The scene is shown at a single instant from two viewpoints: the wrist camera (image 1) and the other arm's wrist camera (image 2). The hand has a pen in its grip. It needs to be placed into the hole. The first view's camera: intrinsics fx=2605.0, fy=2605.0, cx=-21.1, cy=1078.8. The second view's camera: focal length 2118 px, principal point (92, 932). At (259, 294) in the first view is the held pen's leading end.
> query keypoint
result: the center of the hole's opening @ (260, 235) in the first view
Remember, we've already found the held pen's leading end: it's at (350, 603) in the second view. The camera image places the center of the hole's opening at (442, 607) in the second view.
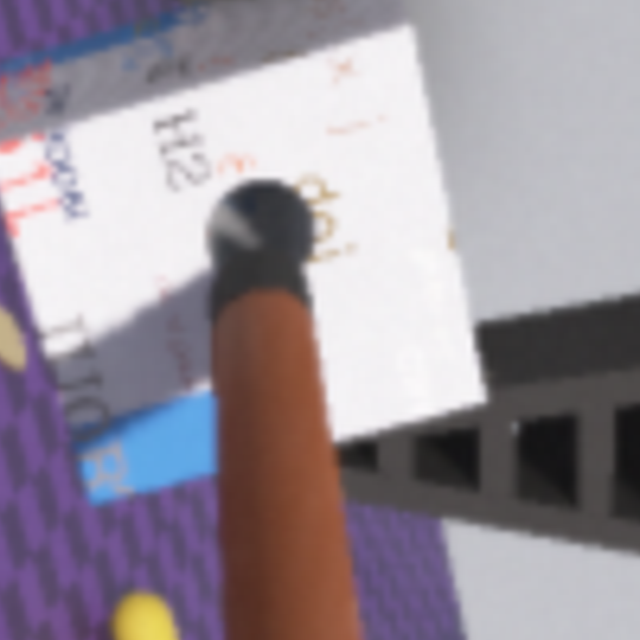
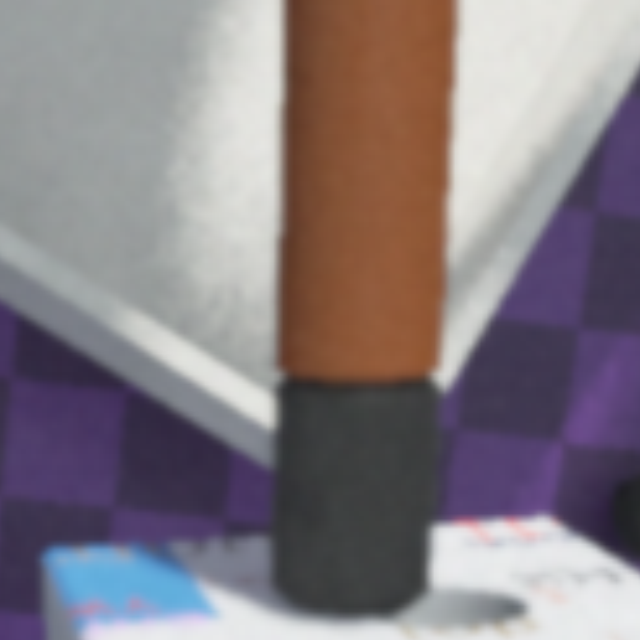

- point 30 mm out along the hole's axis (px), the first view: (276, 359)
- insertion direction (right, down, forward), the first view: [0.05, -0.58, 0.81]
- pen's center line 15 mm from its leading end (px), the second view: (359, 325)
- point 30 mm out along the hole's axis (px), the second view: (460, 18)
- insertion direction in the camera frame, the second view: [0.04, 0.92, 0.39]
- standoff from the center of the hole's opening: 0 mm
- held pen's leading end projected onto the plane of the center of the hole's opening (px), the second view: (349, 607)
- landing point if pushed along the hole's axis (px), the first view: (259, 293)

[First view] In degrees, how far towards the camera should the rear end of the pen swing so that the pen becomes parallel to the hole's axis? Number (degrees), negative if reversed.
-1

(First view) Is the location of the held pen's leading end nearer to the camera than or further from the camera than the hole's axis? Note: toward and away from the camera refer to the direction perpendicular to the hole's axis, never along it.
further
